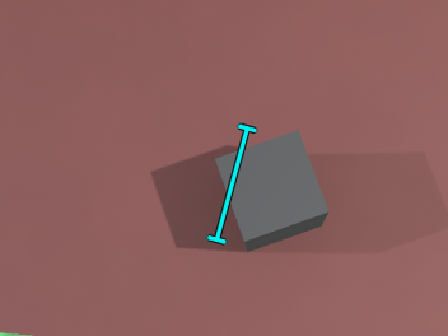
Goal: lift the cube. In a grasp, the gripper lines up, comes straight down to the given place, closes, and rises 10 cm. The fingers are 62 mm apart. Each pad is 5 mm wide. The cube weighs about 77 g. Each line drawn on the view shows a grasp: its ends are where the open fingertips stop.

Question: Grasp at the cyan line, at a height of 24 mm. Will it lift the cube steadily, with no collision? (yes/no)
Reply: no
